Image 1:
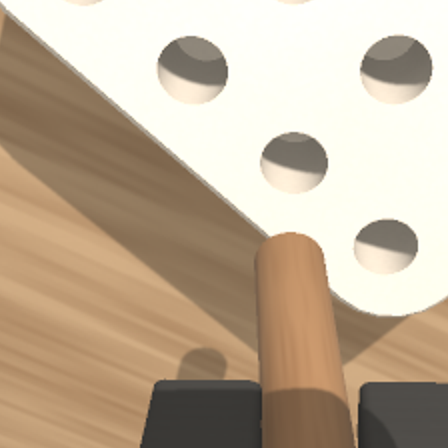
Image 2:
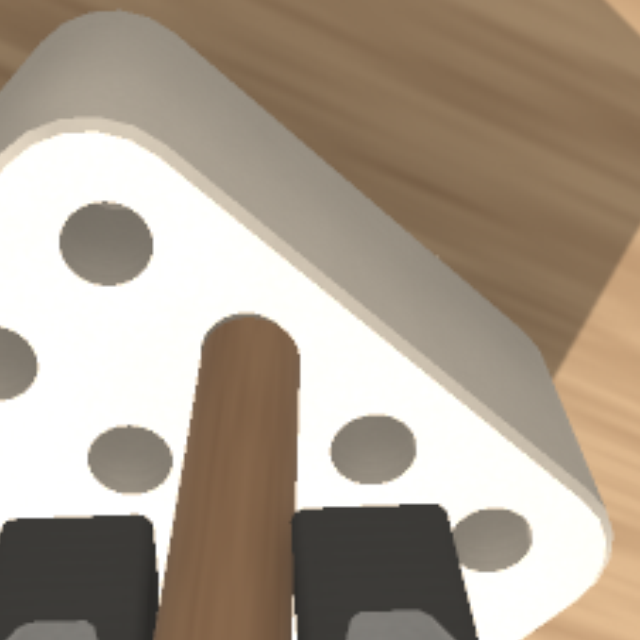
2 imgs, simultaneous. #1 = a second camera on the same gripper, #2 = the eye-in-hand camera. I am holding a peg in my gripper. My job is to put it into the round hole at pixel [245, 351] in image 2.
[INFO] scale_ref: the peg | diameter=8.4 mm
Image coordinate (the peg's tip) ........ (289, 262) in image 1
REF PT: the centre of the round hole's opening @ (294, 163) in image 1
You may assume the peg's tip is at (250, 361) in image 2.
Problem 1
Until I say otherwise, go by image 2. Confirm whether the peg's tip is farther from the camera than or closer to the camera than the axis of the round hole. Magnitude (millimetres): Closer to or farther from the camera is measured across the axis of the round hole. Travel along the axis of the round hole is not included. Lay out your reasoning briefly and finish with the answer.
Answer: Image 2: leading end at (250, 361), round hole at (245, 351)
Image 1: leading end at (289, 262), round hole at (294, 163)
Let g be the gap along the axis, d the offset away from image 2's camera, and s the offset to the right in image 2
s ≈ 0.4 mm
In image 2 it looks 0.8 mm out along the axis: 0.52 g + 0.85 d = 0.8
In image 1 it looks 11.7 mm out along the axis: 0.42 g - 0.91 d + 0.01 s = 11.7
Solving: g = 12.9 mm, d = -6.9 mm
=> 6.9 mm closer
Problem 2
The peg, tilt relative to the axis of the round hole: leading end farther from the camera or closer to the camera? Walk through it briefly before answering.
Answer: If it were straight, the peg would be seen about 32° from end-on
It's seen about 30° from end-on
Its back end leans 32 - 30 = 2° closer to the camera, so its leading end points farther from the camera
=> Farther
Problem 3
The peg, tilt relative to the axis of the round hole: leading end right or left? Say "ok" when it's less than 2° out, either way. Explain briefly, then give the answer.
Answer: Leading end at (250, 361)
30 mm back along its center line: (227, 595)
If it were straight, that would be at (261, 607)
The difference has a component of 33.4 px left
At about 15.57 px/mm, that's 33.4 / 15.57 = 2.1 mm
Its back end leans asin(2.1 / 30) = 4° that way, so its leading end points right
=> Right
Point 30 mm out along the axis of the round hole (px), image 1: (291, 292)
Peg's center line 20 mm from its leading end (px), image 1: (300, 371)
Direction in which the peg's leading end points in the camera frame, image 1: [-0.04, -0.54, 0.84]
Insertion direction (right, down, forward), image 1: [0.03, -0.51, 0.86]
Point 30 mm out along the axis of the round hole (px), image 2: (253, 558)
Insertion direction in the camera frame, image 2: [0.03, -0.51, 0.86]
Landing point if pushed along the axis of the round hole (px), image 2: (247, 288)
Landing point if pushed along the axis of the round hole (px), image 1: (290, 211)
